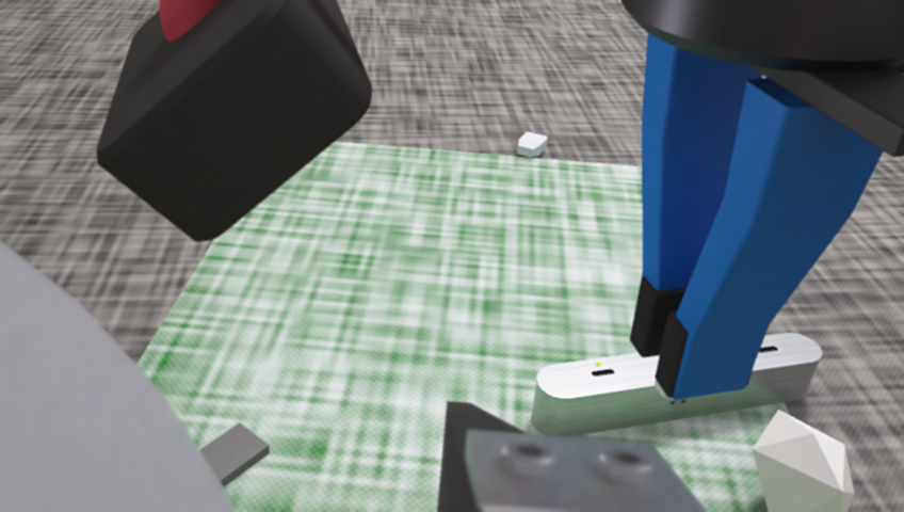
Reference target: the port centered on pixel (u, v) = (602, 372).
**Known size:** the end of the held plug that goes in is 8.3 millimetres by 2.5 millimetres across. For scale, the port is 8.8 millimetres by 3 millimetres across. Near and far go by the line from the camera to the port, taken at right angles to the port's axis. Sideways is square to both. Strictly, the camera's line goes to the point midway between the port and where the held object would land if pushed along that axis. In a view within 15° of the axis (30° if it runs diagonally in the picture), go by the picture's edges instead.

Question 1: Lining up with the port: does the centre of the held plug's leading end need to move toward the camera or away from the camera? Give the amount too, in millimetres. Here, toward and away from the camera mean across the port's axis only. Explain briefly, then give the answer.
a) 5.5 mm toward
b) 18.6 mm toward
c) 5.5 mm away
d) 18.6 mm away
Lower end at (674, 407), port at (602, 372)
Gap along the axis ≈ 9.9 mm
Pushed straight in, it lands at (667, 430)
Its miss has a component of 37.5 px toward the camera
Scale that way ≈ 2.02 px/mm
Offset = 37.5 / 2.02 = 18.6 mm
So: d
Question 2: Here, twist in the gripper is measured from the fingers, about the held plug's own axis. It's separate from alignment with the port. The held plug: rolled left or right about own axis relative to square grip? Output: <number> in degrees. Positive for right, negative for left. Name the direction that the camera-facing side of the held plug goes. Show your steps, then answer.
Across its lower end, its midline runs from (662, 409) to (685, 406)
Square in the fingers, that would run from (662, 409) to (685, 406)
So it's rolled about 0°
So: 0
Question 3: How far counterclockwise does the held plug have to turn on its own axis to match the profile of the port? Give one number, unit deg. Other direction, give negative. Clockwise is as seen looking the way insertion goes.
1
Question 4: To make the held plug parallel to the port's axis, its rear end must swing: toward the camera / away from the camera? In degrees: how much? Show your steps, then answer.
If it were straight, the held plug would be seen about 48° from end-on
It's seen about 52° from end-on
Its rear end leans 52 - 48 = 4° away from the camera, so its lower end points toward the camera
So: Toward, 4°
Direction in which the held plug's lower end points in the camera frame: [-0.05, 0.87, 0.50]
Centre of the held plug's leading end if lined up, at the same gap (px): (607, 351)
